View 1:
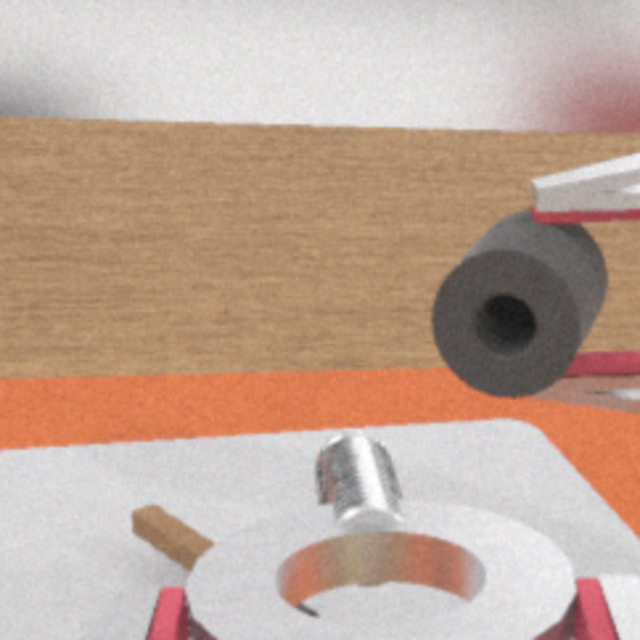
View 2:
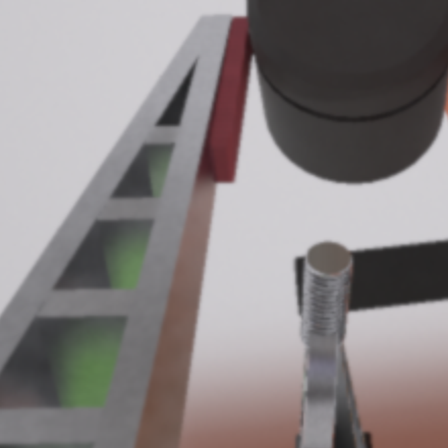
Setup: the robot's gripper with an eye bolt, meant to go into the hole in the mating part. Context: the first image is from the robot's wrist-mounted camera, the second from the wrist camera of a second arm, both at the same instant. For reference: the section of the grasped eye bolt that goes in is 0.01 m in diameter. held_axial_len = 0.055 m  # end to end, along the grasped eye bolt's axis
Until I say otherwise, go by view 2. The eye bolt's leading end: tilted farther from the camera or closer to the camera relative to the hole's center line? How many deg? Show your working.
Leading end at (328, 257)
50 mm back along its center line: (316, 412)
If it were straight, that would be at (334, 329)
The difference has a component of 86.8 px closer to the camera
At about 4.28 px/mm, that's 86.8 / 4.28 = 20.3 mm
Its rear end leans asin(20.3 / 50) = 24° that way, so its leading end points farther from the camera
So: Farther, 24°

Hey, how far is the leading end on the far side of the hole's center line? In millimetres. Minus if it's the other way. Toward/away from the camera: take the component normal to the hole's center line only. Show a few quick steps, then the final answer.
View 2: leading end at (328, 257), hole at (354, 101)
View 1: leading end at (353, 468), hole at (504, 326)
Let g be the gap along the axis, d the offset away from view 2's camera, and s the offset to the right in view 2
s ≈ -5.5 mm
In view 2 it looks 31.7 mm out along the axis: 0.49 g - 0.87 d - 0.04 s = 31.7
In view 1 it looks 24.6 mm out along the axis: 0.4 g + 0.46 d + 0.79 s = 24.6
Solving: g = 69.2 mm, d = 2.8 mm
So: 2.8

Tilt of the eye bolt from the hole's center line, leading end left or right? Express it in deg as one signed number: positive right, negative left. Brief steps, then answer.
Leading end at (328, 257)
50 mm back along its center line: (316, 412)
If it were straight, that would be at (334, 329)
The difference has a component of 20.5 px left
At about 4.19 px/mm, that's 20.5 / 4.19 = 4.9 mm
Its rear end leans asin(4.9 / 50) = 6° that way, so its leading end points right
So: 6

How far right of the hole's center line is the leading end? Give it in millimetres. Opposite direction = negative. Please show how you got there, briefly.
Leading end at (328, 257), hole at (354, 101)
Gap along the axis ≈ 68.7 mm
Pushed straight in, it lands at (315, 87)
Its miss has a component of 38.6 px left
Scale that way ≈ 6.97 px/mm
Offset = 38.6 / 6.97 = 5.5 mm
So: -5.5

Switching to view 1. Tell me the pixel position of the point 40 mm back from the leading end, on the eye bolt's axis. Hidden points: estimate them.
(384, 619)

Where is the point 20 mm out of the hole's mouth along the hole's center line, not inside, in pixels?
(473, 369)

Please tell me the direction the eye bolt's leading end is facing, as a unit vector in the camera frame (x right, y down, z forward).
[-0.10, -0.48, 0.87]

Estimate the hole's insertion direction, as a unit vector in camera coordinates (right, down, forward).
[0.32, -0.53, 0.79]

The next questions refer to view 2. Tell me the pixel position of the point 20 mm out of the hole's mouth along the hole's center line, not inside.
(355, 162)

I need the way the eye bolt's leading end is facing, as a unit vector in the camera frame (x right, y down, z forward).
[0.08, -0.84, -0.54]

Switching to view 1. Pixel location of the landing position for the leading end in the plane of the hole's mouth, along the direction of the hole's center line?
(492, 292)
